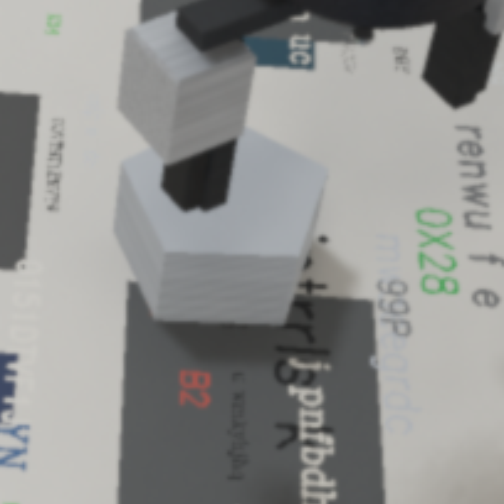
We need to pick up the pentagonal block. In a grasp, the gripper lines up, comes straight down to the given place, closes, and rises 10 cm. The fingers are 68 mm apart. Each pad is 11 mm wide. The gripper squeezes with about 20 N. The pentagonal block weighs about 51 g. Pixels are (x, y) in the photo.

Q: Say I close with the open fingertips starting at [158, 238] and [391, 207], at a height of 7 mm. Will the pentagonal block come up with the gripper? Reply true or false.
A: false
